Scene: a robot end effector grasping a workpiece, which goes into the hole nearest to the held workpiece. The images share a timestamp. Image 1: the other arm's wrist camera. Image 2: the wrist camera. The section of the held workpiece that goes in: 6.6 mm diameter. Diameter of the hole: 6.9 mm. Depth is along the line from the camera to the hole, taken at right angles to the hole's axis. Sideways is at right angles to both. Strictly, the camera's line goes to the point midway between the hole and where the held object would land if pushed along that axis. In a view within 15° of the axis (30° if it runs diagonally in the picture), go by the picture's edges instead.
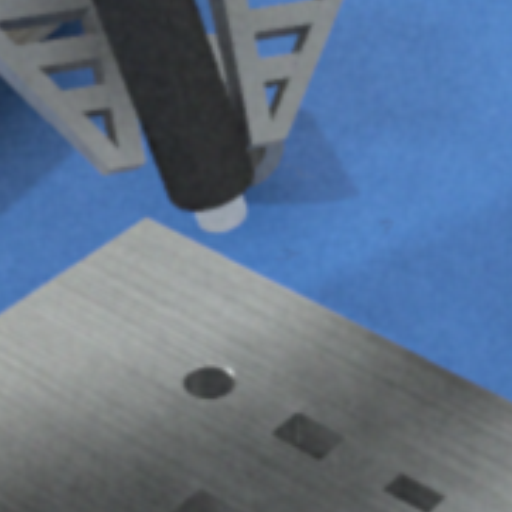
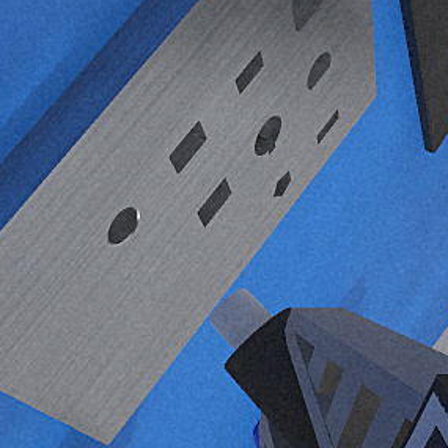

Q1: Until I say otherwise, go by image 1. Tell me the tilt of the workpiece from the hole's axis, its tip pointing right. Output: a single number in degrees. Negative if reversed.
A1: 16

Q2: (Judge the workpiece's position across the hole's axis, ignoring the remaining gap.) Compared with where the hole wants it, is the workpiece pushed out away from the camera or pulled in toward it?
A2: Pushed out

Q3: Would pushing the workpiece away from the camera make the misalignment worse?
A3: Yes
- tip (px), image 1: [223, 217]
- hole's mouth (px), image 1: [209, 381]
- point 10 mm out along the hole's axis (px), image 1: [208, 324]
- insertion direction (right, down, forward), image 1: [-0.02, 0.78, 0.62]
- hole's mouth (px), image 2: [123, 226]
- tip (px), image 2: [226, 304]
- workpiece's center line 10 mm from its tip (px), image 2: [282, 364]
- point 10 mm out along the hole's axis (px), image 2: [170, 258]
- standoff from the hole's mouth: 23.6 mm
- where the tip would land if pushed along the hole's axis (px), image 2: [104, 220]
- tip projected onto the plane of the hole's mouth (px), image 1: [225, 355]
